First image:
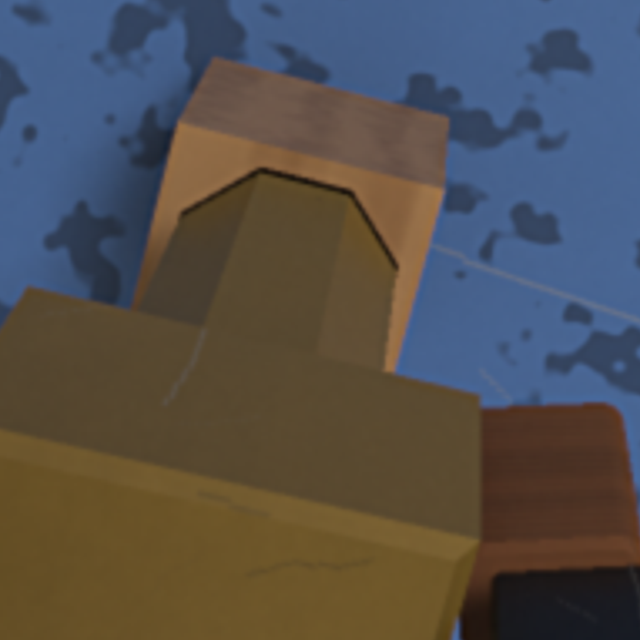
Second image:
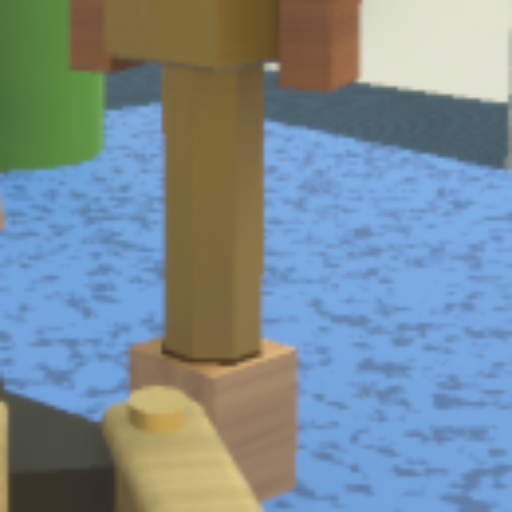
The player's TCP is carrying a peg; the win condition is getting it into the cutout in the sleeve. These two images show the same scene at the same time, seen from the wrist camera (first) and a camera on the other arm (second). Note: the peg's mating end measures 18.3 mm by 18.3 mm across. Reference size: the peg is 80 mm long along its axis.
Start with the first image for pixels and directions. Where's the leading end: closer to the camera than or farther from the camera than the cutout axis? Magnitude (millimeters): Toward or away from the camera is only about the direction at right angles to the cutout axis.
0.0 mm
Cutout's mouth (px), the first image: x=279, y=282
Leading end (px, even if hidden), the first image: x=278, y=283
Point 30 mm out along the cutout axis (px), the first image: x=244, y=403
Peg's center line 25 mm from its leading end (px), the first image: x=250, y=382
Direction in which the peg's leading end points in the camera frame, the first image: [-0.10, -0.22, 0.97]
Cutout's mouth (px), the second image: x=212, y=347
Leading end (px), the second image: x=212, y=347
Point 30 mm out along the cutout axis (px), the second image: x=212, y=191
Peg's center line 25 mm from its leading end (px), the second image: x=212, y=217
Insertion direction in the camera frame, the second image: [0.01, 0.99, 0.13]
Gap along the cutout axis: 0.2 mm
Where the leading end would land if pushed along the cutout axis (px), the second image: x=212, y=347
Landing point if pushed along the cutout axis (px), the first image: x=279, y=282
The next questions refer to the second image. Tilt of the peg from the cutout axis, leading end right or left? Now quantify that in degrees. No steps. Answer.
0 degrees
